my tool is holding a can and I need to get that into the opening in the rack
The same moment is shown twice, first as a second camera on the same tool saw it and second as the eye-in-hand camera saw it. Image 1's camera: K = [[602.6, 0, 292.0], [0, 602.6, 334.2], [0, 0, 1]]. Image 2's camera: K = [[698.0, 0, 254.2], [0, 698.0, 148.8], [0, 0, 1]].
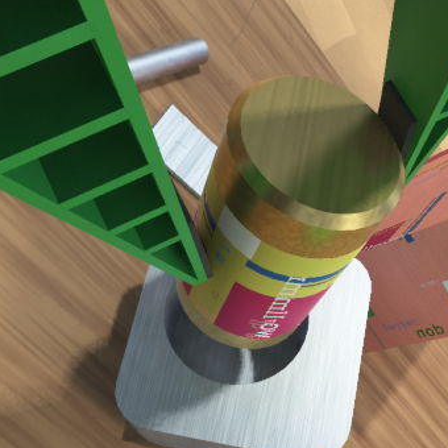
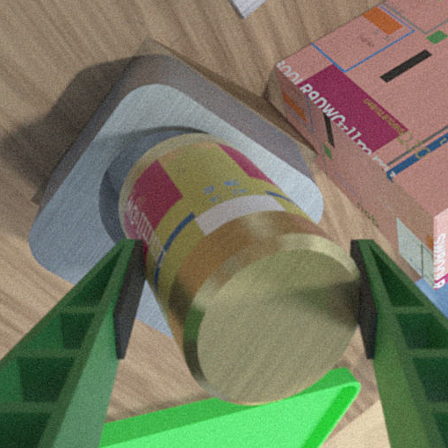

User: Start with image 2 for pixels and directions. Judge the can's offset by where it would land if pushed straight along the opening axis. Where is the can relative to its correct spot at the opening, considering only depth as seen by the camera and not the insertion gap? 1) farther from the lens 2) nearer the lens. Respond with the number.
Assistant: 2
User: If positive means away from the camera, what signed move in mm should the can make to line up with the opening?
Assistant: +3.7 mm
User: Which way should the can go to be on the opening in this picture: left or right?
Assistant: left
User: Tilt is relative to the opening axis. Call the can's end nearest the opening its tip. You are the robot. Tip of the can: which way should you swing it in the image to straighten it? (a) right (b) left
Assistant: a
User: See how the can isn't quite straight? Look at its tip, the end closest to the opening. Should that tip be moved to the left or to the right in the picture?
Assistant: Right
